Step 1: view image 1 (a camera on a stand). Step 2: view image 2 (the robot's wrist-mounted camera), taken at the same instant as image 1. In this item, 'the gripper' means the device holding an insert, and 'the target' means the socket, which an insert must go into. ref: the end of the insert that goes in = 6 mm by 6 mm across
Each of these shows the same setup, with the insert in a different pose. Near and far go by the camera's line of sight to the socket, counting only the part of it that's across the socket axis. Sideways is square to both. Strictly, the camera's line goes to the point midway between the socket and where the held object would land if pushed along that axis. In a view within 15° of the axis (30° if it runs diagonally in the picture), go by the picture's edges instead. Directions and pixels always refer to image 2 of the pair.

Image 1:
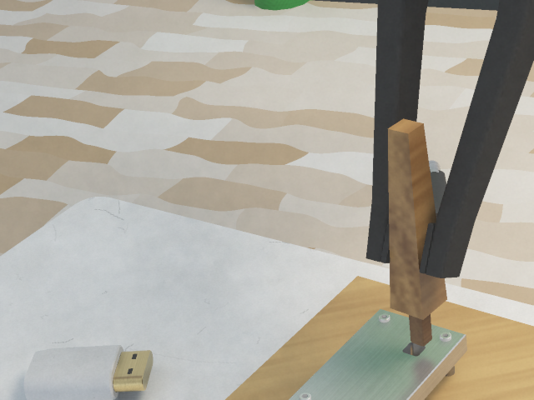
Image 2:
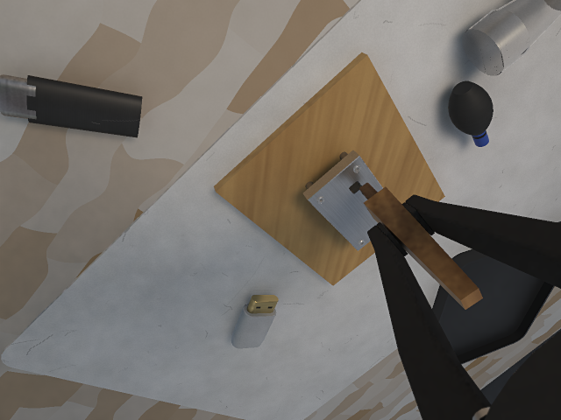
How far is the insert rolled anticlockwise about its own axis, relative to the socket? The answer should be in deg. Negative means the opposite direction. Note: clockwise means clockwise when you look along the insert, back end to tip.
-5
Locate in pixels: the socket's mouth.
(355,187)
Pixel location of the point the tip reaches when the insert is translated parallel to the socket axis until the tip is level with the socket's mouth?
(360,183)

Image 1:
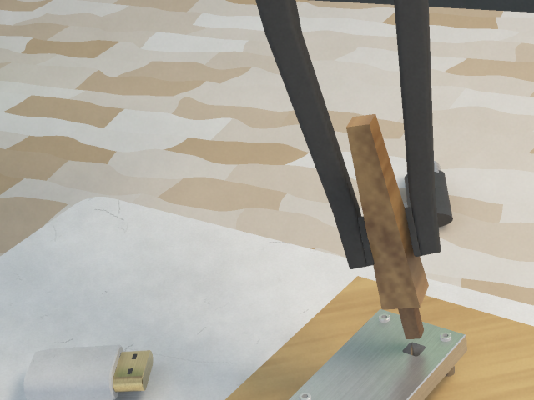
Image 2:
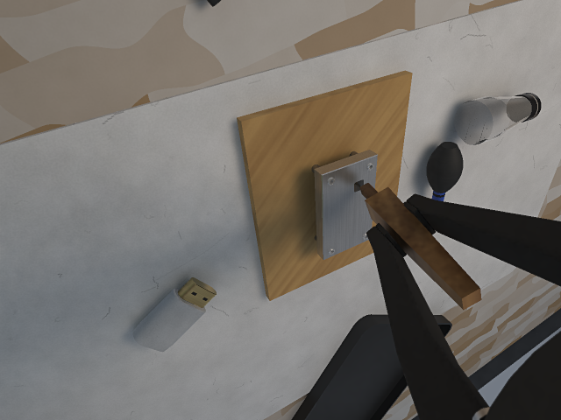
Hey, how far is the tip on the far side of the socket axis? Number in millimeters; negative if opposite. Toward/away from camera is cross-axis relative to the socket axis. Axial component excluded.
-1.0
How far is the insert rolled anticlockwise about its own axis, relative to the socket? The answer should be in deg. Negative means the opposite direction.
19
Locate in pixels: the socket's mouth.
(358,185)
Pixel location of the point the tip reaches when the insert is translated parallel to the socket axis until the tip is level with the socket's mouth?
(359,183)

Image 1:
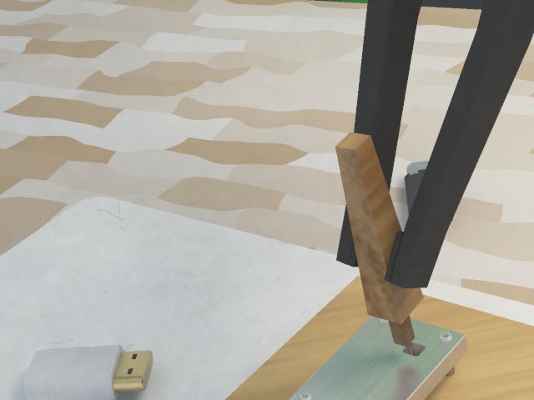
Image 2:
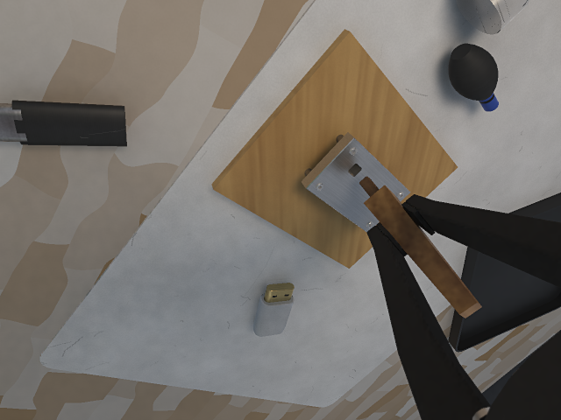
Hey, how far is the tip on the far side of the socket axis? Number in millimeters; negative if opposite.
4.8
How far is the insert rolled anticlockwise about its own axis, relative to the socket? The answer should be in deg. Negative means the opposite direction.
-2
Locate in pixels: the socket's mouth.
(354,170)
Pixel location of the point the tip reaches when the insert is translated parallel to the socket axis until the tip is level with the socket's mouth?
(358,175)
